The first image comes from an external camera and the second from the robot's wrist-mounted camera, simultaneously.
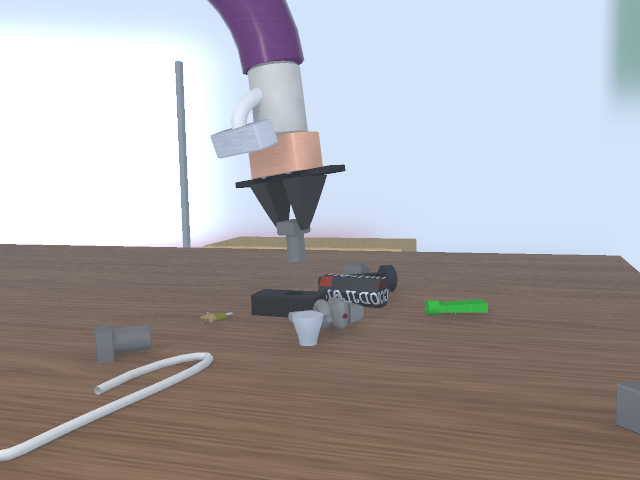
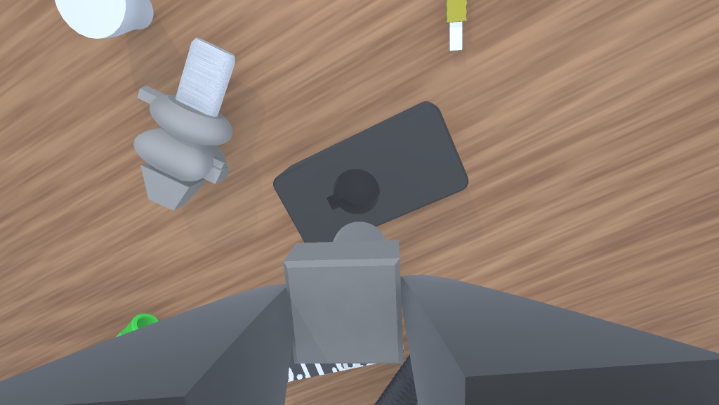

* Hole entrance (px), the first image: [294, 293]
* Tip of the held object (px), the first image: [296, 261]
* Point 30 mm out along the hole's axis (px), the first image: [293, 262]
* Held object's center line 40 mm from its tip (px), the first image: [292, 221]
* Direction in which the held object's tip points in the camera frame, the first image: [0.09, 0.98, 0.16]
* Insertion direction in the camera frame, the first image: [0.02, 0.99, 0.11]
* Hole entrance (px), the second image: [356, 192]
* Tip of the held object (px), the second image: [360, 246]
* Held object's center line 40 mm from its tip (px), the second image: [344, 315]
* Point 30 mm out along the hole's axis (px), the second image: [345, 220]
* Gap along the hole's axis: 29 mm
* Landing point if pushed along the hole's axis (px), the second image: [367, 214]
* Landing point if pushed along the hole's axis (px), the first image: [297, 291]
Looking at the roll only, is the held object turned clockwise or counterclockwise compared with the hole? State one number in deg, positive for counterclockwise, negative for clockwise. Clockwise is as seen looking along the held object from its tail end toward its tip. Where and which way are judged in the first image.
-22
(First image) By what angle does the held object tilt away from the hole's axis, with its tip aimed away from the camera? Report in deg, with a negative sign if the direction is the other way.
3
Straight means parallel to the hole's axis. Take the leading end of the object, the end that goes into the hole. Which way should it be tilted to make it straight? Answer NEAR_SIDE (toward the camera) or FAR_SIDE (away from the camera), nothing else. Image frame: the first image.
NEAR_SIDE
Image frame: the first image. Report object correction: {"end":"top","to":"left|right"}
{"end":"top","to":"right"}
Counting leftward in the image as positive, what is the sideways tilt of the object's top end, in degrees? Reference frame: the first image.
4°
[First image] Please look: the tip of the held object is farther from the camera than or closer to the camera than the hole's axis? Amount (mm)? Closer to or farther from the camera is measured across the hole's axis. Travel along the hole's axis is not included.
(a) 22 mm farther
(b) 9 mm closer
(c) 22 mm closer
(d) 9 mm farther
d
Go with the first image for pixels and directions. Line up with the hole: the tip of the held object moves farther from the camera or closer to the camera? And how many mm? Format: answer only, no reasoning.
Closer, 9 mm
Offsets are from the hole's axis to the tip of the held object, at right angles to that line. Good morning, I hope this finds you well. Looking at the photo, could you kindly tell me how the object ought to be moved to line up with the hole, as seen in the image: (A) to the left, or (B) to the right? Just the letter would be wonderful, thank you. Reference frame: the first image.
A
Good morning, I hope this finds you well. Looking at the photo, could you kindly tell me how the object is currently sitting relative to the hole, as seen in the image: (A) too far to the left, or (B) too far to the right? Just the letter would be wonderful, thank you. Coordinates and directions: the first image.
B
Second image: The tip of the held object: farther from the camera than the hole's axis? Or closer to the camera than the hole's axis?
Farther
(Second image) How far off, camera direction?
7 mm too far from the camera.
